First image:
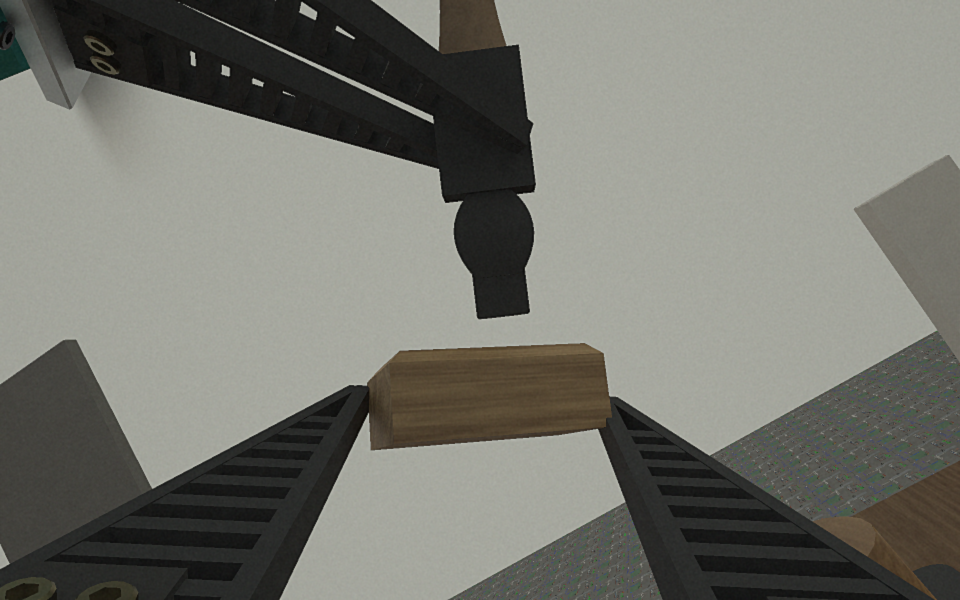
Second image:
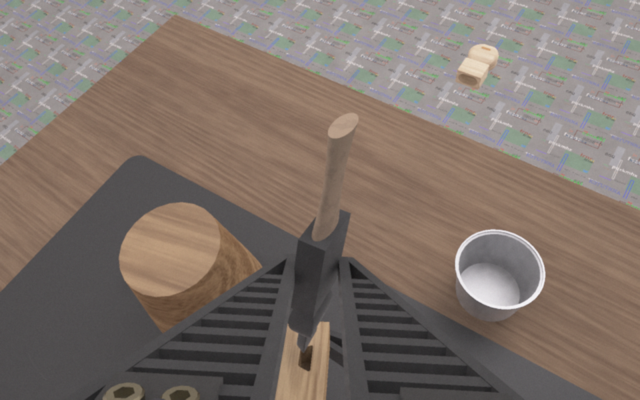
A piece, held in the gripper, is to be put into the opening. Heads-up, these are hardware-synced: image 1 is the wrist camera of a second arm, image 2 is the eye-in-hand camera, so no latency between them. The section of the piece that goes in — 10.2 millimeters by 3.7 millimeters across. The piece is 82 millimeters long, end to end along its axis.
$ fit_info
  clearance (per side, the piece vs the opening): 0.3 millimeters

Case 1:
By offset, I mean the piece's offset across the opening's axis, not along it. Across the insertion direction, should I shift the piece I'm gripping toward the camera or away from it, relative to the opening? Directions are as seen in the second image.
I should shift it toward the camera.

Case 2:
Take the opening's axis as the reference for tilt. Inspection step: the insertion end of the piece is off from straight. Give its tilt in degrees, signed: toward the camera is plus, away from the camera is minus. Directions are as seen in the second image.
-6°

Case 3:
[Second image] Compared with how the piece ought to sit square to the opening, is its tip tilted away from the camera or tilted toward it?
Away from the camera

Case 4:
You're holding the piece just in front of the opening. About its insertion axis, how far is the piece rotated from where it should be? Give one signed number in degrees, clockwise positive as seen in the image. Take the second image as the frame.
+20°

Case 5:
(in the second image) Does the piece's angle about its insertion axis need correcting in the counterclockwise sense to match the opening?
Yes.

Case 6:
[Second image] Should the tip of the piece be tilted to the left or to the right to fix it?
The tip should be tilted to the right.
